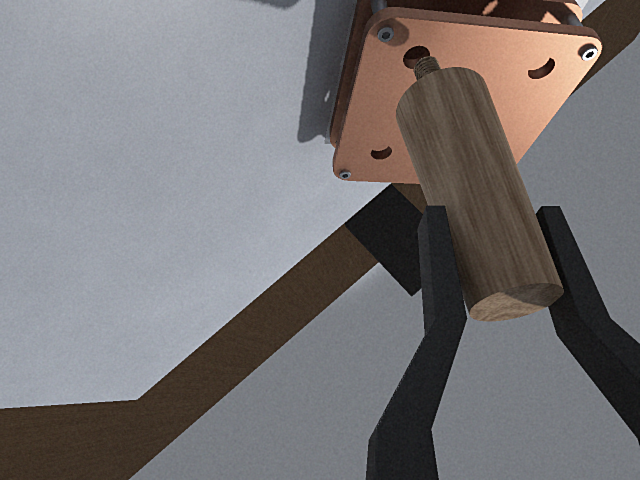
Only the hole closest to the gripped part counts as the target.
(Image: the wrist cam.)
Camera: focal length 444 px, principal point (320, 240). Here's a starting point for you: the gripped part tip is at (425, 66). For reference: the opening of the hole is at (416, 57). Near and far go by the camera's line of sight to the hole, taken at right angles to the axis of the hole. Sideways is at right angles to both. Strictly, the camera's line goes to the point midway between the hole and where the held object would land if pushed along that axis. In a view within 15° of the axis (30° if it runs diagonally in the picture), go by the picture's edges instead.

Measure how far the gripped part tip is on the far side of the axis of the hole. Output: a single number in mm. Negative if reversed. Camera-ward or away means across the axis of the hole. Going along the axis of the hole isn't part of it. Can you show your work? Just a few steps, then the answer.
Leading end at (425, 66), hole at (416, 57)
Gap along the axis ≈ 7.7 mm
Pushed straight in, it lands at (421, 51)
Its miss has a component of 4.3 px to the near side
Scale that way ≈ 2.54 px/mm
Offset = 4.3 / 2.54 = 1.7 mm
So: -1.7
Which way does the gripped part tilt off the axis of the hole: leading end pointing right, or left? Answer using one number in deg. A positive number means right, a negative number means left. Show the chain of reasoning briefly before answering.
Leading end at (425, 66)
50 mm back along its center line: (473, 192)
If it were straight, that would be at (463, 193)
The difference has a component of 10.5 px right
At about 4.18 px/mm, that's 10.5 / 4.18 = 2.5 mm
Its rear end leans asin(2.5 / 50) = 3° that way, so its leading end points left
So: -3
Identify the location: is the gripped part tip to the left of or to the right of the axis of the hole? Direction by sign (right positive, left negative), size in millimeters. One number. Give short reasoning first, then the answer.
Leading end at (425, 66), hole at (416, 57)
Gap along the axis ≈ 7.7 mm
Pushed straight in, it lands at (421, 51)
Its miss has a component of 6.7 px right
Scale that way ≈ 3.27 px/mm
Offset = 6.7 / 3.27 = 2.0 mm
So: 2.0
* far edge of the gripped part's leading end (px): (428, 75)
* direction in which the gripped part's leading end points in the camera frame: [-0.11, -0.84, 0.53]
